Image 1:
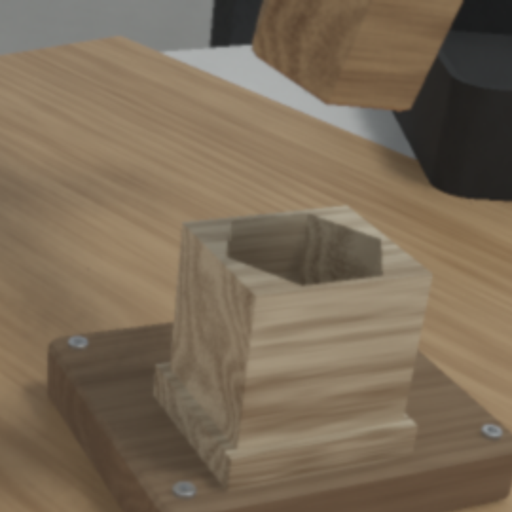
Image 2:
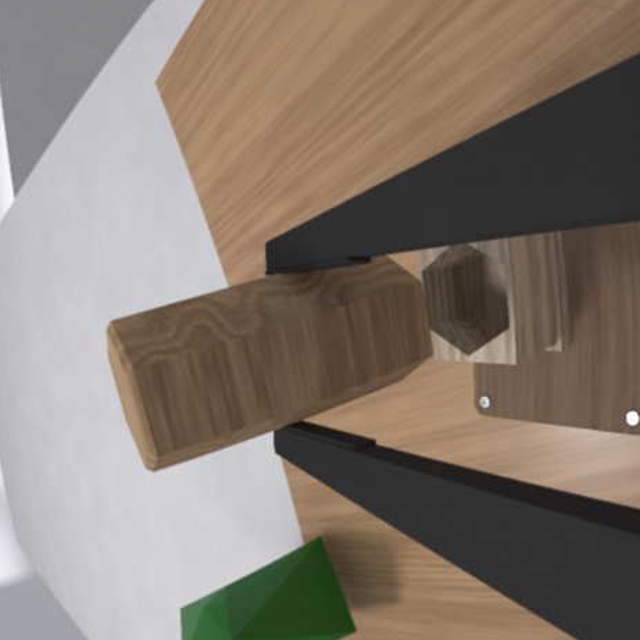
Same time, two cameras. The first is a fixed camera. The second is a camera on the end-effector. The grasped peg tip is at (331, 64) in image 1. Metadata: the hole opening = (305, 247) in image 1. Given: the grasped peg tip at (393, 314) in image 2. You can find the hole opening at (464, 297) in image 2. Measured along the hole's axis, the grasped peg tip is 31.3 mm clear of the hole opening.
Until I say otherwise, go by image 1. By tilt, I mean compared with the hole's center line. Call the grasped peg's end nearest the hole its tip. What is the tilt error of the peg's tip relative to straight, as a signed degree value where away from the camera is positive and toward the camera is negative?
+9°

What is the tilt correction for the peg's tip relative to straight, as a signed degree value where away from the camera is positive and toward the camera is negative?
-9°

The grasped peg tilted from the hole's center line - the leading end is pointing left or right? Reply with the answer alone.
Left
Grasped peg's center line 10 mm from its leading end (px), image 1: (355, 6)
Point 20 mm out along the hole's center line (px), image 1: (321, 133)
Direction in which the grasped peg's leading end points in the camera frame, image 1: [-0.31, 0.68, 0.66]
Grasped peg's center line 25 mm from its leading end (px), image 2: (296, 347)
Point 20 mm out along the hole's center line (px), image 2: (422, 307)
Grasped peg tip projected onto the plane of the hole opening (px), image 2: (463, 297)
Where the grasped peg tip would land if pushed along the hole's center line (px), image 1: (305, 247)
